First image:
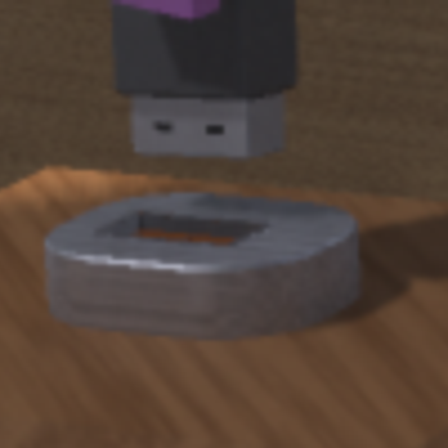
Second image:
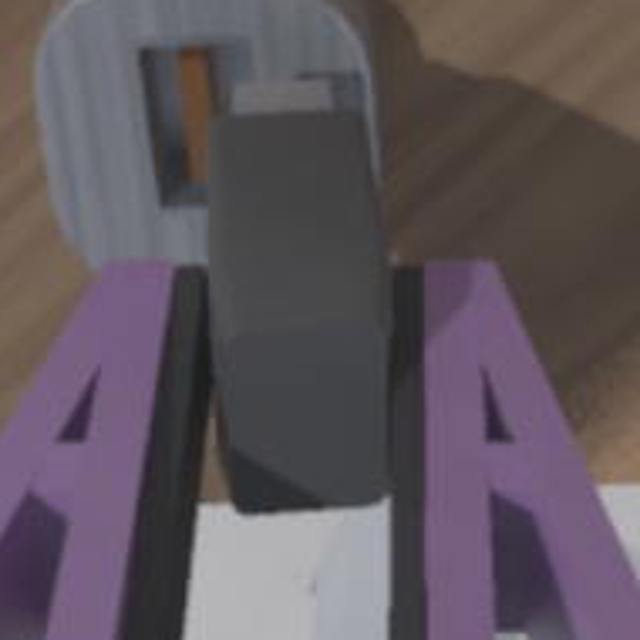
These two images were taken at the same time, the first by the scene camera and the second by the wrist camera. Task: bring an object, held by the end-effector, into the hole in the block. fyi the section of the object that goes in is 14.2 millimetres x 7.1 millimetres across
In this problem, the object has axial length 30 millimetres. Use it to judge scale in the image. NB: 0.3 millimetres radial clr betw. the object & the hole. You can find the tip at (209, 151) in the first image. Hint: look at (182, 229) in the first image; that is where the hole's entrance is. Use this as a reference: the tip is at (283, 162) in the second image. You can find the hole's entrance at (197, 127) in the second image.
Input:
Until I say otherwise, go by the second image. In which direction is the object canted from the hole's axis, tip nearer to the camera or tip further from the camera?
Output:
further
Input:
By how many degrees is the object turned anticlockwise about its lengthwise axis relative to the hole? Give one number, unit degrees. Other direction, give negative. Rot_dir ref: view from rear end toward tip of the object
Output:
-4
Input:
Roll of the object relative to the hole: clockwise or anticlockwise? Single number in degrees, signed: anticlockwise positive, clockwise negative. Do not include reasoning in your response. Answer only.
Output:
-4
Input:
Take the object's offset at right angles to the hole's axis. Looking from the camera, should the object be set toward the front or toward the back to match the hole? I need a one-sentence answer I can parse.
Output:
It should be set toward the back.
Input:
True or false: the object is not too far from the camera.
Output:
True
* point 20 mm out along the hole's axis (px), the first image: (169, 33)
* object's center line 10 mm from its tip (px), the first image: (205, 52)
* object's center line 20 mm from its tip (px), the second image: (298, 321)
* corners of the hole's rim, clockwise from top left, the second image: (136, 47), (237, 42), (255, 203), (159, 208)
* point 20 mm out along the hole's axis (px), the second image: (168, 286)
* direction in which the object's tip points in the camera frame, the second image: [-0.13, -0.41, 0.90]
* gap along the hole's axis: 6.2 mm
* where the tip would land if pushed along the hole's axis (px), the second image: (288, 118)
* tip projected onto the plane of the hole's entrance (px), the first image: (213, 211)
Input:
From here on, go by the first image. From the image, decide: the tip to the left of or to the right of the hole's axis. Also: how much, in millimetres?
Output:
right, 3.3 mm
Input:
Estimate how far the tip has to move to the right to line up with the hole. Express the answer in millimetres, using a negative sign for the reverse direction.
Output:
-3.3
